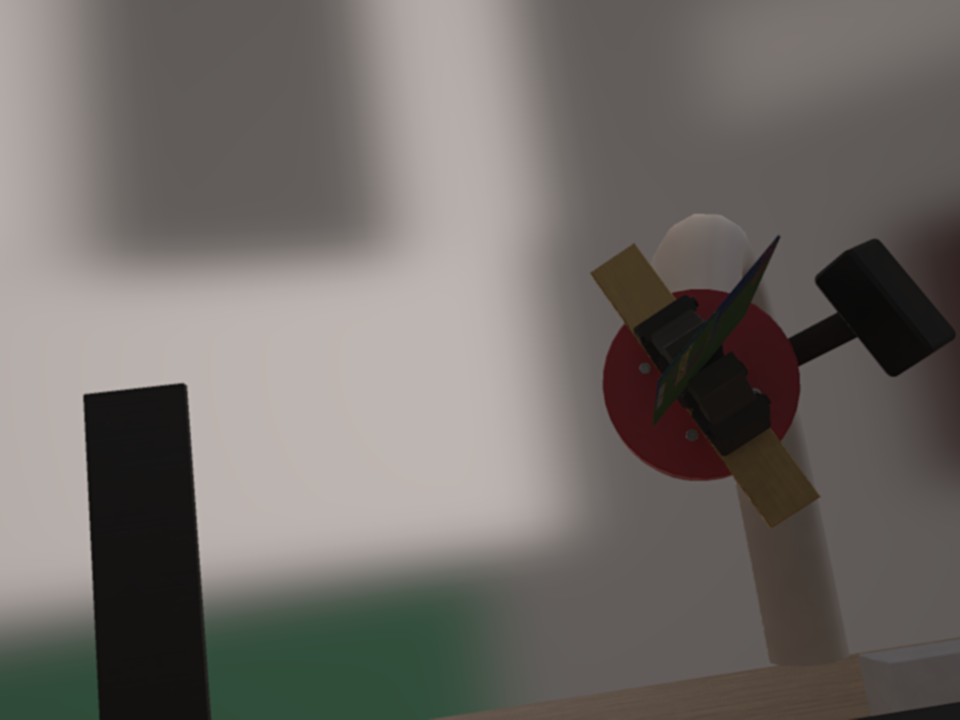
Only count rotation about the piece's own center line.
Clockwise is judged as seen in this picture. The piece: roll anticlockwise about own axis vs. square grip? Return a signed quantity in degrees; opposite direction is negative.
17
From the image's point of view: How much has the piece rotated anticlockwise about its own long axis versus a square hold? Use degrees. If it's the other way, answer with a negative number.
17
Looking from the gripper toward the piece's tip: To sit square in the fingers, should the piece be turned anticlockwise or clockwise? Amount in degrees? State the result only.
17° anticlockwise
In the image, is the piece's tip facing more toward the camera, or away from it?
Toward
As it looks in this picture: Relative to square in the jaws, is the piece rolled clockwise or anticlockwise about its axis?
Anticlockwise
